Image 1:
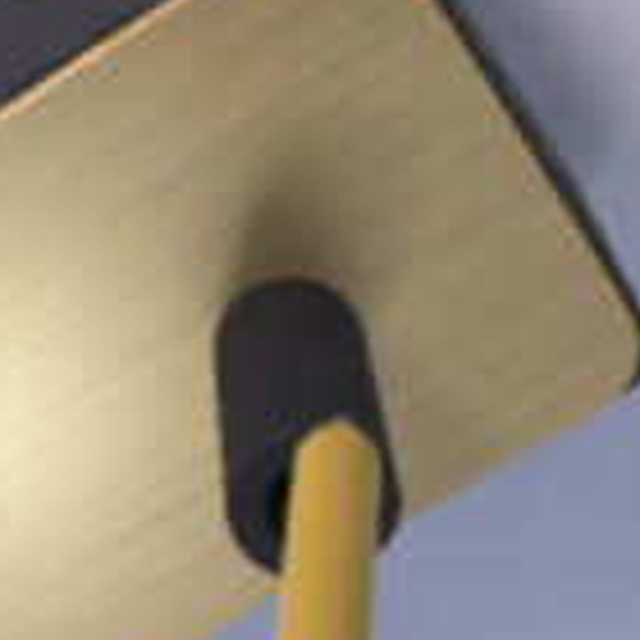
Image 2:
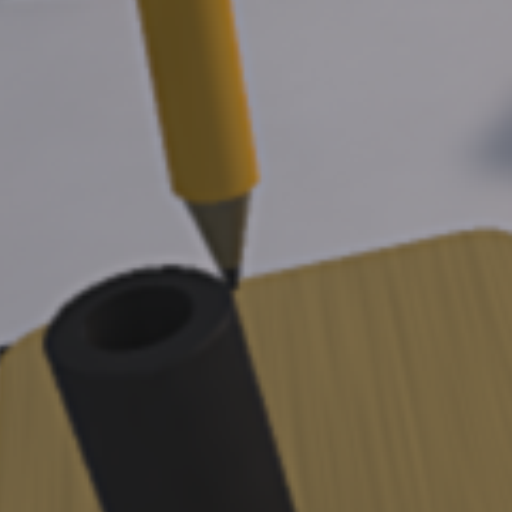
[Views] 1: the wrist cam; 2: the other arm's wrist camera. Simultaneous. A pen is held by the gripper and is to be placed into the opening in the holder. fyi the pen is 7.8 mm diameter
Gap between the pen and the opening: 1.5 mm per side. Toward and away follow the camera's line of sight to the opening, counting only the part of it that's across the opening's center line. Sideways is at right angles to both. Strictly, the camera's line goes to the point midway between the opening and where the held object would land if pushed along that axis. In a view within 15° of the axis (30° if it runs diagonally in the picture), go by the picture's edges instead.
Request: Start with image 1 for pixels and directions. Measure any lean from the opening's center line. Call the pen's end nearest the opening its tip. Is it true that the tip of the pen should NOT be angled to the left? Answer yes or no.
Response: no
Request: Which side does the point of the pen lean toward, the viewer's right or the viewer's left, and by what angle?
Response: The viewer's right, 6°
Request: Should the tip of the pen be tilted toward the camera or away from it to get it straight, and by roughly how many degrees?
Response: Toward the camera, 3°
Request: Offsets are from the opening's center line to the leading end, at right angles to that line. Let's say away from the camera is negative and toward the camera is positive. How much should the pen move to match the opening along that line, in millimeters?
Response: -13 mm
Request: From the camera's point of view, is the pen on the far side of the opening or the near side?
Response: The near side
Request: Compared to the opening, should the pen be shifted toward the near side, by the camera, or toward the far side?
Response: Toward the far side, 13 mm.
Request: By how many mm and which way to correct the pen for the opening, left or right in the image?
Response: 4 mm left
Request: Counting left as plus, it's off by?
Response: -4 mm
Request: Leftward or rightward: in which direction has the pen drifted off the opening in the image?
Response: Rightward
